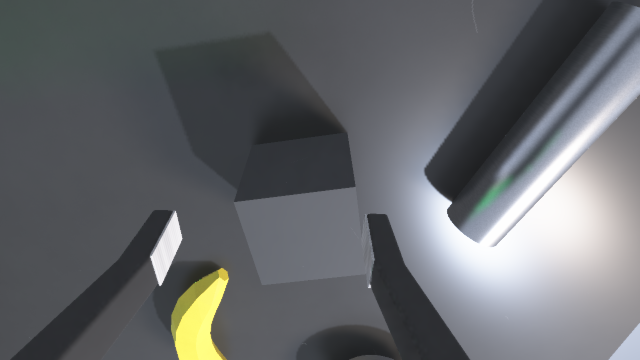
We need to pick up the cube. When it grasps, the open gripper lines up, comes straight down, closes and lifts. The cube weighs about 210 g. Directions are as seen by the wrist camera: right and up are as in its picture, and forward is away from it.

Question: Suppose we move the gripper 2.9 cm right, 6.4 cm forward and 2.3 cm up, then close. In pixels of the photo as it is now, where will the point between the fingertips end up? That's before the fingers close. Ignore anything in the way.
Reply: (335, 173)

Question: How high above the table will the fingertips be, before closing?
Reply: 2.6 cm

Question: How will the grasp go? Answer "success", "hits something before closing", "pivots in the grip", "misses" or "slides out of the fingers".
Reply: hits something before closing

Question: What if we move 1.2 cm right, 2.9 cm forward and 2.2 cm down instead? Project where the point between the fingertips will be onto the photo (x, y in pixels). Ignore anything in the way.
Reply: (303, 263)

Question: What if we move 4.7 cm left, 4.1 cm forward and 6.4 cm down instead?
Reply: (193, 336)
